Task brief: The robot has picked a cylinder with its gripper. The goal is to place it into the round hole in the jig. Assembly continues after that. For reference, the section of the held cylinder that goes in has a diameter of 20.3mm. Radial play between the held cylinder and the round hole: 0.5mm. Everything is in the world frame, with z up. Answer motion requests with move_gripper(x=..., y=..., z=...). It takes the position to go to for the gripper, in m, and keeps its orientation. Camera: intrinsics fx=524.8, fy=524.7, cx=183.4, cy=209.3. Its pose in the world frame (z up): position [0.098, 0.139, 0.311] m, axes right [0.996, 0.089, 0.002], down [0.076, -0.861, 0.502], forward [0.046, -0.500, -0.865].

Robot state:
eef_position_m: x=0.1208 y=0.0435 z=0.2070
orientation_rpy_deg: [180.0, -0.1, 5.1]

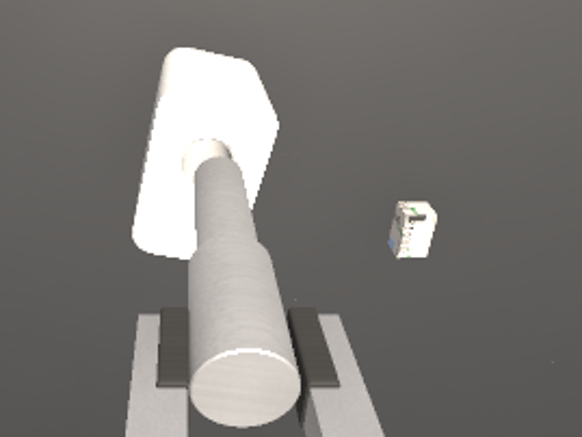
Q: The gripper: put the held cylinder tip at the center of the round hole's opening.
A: move_gripper(x=0.1159, y=0.0480, z=0.2068)
